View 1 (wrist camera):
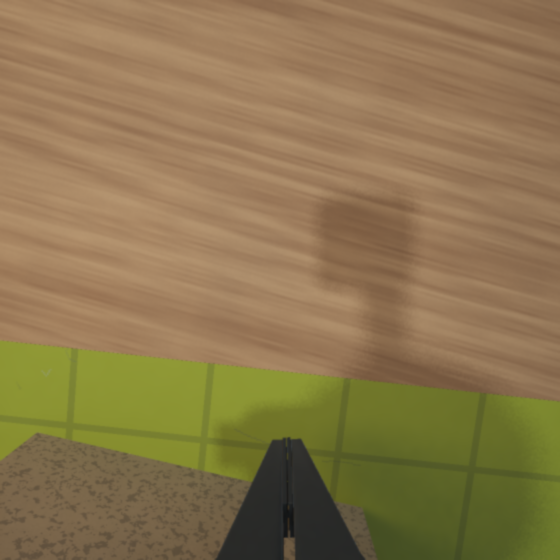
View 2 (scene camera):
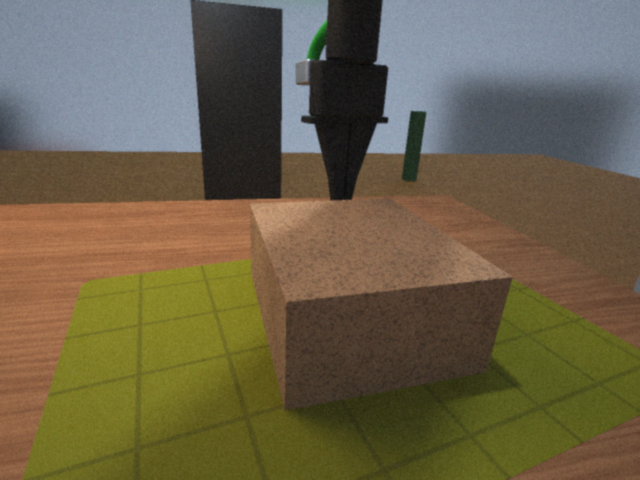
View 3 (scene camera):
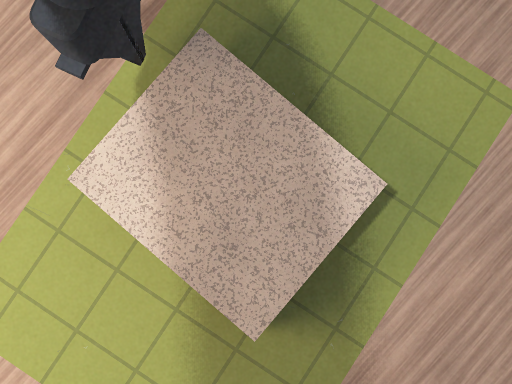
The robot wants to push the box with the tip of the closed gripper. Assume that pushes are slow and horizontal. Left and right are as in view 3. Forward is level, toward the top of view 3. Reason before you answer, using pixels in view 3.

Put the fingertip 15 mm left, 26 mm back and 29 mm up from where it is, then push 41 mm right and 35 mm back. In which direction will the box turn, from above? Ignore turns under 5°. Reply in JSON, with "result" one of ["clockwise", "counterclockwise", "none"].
Center of mass: (229, 186)
Path: (109, 82) to (166, 131)
The line of the push goes through the center of mass.
That leaves almost no lever to turn it.
Answer: {"result": "none"}
